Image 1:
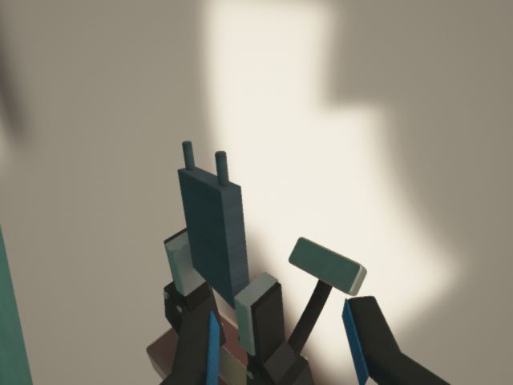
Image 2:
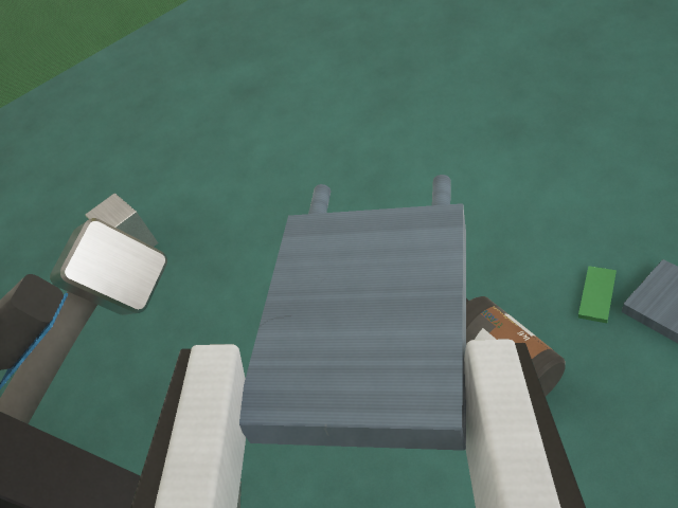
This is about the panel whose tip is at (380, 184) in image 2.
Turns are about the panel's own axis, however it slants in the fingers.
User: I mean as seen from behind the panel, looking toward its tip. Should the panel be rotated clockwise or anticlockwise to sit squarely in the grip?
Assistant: clockwise
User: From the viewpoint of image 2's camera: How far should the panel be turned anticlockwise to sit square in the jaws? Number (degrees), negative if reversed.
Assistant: -11.4
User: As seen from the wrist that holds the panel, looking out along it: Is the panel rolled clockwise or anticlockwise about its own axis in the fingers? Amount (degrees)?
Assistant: 11.4° anticlockwise
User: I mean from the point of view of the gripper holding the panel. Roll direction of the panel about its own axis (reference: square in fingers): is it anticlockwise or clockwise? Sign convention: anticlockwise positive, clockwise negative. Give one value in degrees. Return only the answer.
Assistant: 11.4
